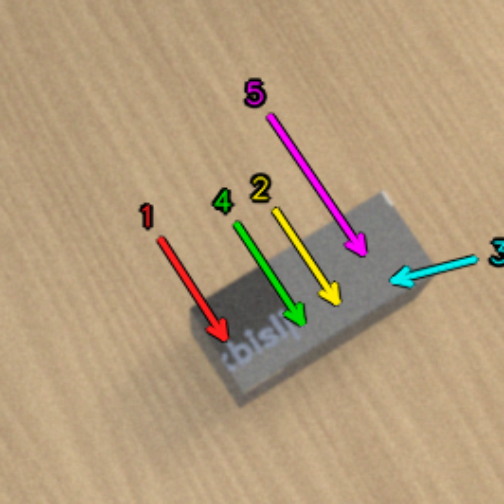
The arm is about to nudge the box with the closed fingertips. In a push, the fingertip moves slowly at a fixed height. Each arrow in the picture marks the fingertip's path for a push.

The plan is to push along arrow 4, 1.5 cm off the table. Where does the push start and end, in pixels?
From (237, 224) to (301, 322)

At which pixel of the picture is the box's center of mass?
(308, 303)

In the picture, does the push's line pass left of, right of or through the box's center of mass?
Left of it

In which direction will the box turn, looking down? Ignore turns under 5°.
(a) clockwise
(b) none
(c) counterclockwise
c
